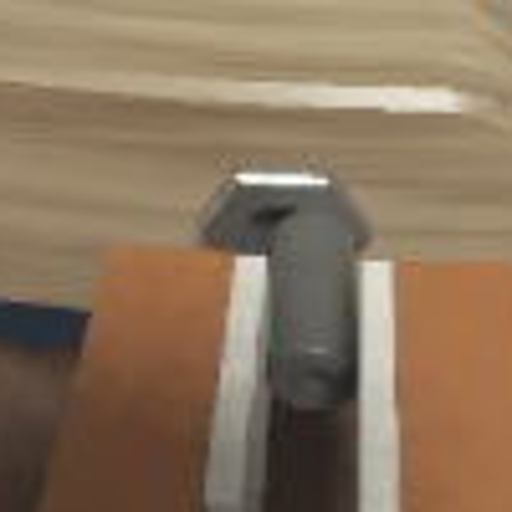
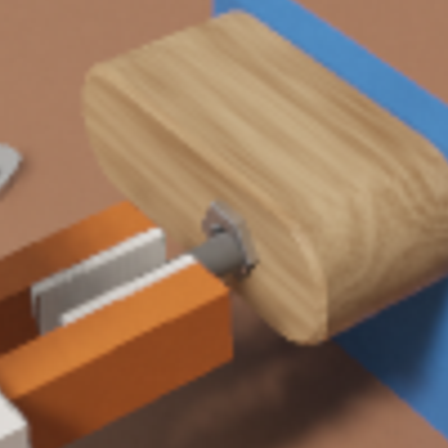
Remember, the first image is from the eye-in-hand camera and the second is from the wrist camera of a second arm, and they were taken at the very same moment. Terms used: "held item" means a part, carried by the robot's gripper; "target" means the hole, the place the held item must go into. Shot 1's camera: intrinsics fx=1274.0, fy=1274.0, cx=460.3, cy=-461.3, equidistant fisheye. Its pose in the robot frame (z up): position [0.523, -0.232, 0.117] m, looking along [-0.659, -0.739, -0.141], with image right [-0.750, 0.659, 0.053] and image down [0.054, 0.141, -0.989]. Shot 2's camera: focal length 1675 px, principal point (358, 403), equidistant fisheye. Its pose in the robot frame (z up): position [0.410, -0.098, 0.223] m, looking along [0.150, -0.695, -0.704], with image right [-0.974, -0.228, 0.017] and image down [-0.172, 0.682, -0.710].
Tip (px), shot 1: (311, 241)
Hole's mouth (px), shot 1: (283, 238)
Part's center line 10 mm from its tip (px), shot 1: (313, 324)
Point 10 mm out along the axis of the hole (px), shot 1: (275, 320)
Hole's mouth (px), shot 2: (223, 243)
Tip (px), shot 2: (230, 251)
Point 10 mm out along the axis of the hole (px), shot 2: (173, 267)
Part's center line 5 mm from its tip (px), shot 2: (205, 264)
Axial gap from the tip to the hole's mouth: 0.03 cm
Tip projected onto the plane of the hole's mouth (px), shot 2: (231, 250)
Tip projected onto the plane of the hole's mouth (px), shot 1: (311, 239)
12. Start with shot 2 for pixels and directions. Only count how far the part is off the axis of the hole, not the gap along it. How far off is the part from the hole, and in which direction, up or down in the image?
1.6 mm down
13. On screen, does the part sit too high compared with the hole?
No
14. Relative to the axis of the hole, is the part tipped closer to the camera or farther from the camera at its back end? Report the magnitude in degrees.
2° closer
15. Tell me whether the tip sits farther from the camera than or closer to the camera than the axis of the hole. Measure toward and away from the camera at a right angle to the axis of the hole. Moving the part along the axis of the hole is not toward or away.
Closer
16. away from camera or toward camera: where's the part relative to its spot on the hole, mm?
toward camera, 1.6 mm
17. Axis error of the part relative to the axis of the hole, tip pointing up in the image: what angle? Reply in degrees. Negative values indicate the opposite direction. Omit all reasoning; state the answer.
+2
